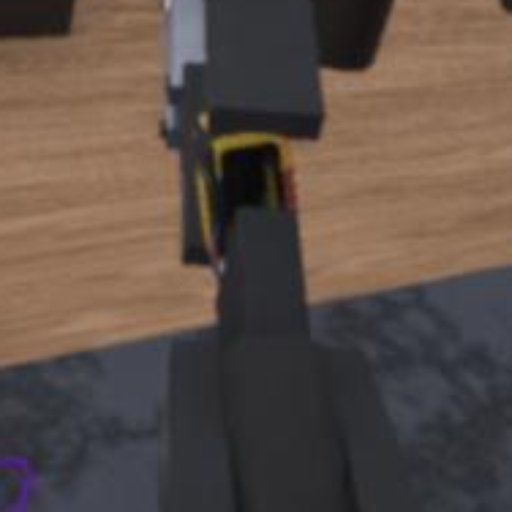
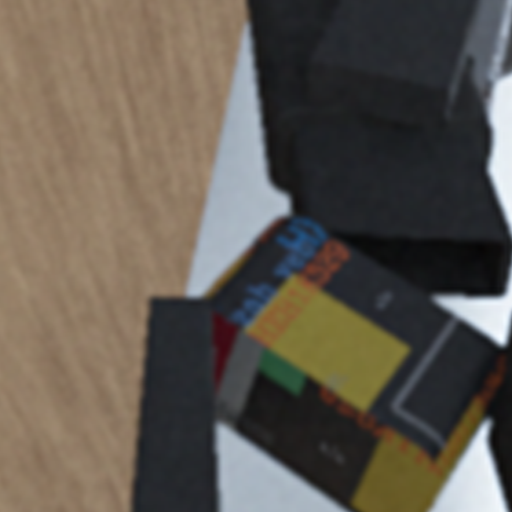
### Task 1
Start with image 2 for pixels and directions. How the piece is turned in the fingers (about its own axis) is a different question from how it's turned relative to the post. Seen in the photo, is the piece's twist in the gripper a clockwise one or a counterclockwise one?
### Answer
It's a clockwise twist.
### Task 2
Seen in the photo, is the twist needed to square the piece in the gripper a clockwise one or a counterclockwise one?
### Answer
It's a counterclockwise twist.
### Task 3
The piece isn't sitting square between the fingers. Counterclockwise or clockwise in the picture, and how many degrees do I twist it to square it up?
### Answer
Counterclockwise, 10°
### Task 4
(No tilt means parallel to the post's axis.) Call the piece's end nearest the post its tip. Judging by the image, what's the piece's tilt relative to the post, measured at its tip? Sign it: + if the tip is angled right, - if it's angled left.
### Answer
33°
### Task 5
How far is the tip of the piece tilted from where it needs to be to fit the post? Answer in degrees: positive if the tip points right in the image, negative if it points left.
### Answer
+33°
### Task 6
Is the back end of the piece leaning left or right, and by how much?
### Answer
Left, 33°
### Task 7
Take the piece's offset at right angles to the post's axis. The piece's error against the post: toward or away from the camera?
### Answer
Toward
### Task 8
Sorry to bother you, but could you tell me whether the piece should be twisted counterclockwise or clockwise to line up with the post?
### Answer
Counterclockwise
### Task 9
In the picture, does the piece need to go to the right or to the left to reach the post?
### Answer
It needs to go to the right.
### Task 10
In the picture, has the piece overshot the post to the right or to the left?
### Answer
It has overshot to the left.
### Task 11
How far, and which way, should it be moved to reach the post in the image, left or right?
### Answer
5 mm right
